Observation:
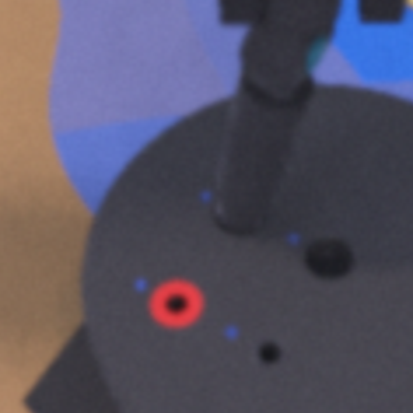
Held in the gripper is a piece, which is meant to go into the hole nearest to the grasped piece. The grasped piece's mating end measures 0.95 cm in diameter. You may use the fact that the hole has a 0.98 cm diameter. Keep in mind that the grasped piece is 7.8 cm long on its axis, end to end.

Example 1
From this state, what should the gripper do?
Tilt the piece's tail end 10° left, pivoting on its tip. Shift the piece 1.4 mm away from the camera. Then guide it straight in.
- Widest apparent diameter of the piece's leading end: 45 px
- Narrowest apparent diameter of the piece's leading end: 36 px
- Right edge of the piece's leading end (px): x=262, y=215
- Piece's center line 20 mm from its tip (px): x=258, y=147
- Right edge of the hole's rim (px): x=264, y=213
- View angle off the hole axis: 35°
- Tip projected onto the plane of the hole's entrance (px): x=240, y=219
